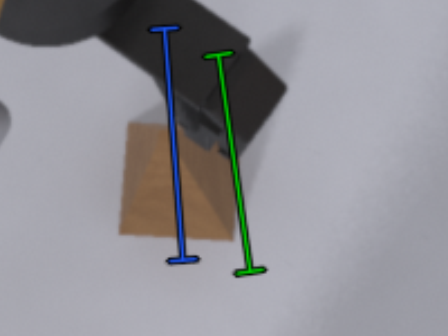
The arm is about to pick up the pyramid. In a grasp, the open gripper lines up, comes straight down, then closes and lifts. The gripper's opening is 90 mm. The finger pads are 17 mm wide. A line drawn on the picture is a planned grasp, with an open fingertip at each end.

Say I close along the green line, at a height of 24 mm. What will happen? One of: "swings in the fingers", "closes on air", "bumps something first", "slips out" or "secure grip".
slips out
